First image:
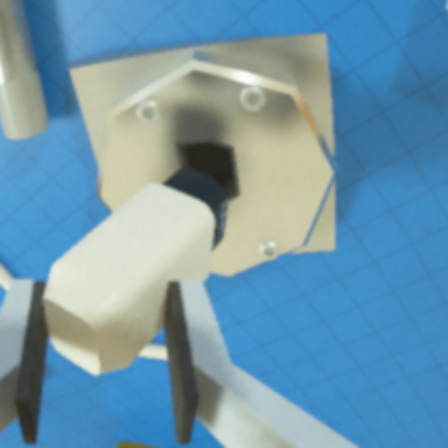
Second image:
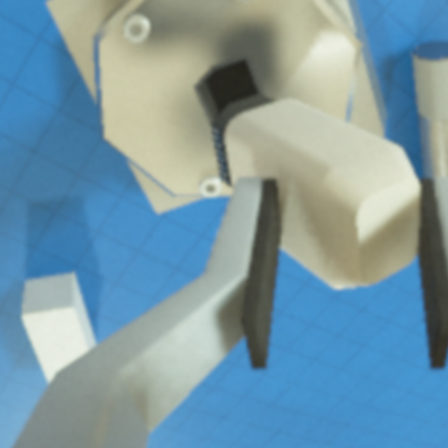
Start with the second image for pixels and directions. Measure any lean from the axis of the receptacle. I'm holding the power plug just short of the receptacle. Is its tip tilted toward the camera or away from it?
Away from the camera.
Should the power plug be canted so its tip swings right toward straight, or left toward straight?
Right
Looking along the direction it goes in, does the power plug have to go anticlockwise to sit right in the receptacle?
Yes
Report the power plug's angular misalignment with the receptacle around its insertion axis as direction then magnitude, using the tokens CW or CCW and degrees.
CW 14
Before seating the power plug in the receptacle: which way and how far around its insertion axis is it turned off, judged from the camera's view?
clockwise 14°
